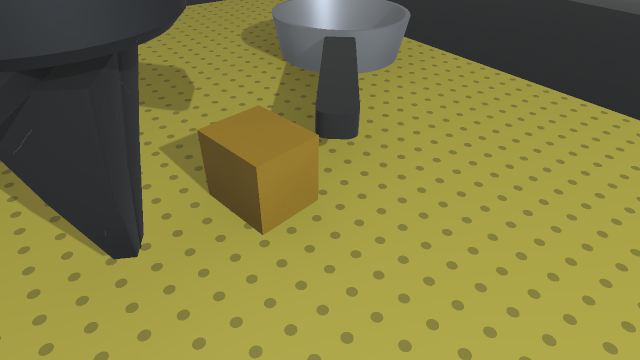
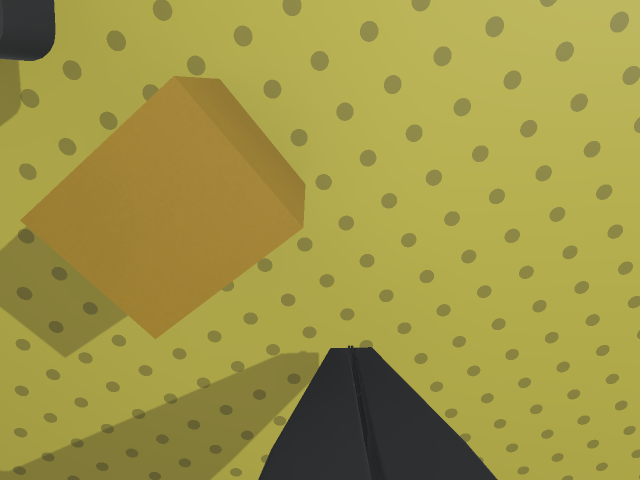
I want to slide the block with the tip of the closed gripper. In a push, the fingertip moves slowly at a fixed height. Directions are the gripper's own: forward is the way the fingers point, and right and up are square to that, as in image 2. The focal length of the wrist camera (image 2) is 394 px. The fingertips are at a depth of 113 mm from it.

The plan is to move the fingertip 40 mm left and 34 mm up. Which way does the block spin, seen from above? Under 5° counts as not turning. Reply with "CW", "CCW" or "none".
CW

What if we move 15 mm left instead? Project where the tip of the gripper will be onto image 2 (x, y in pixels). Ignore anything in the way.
(299, 358)
